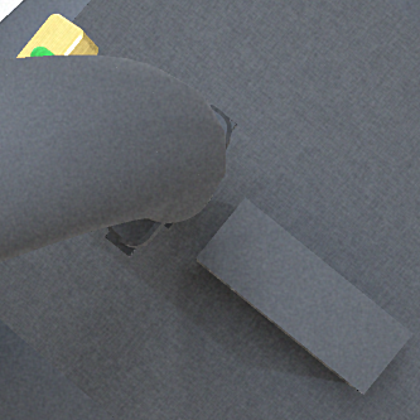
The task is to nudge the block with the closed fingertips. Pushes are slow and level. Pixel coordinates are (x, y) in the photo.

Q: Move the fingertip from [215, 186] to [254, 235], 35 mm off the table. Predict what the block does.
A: It slides along with almost no turn.

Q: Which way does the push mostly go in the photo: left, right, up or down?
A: down
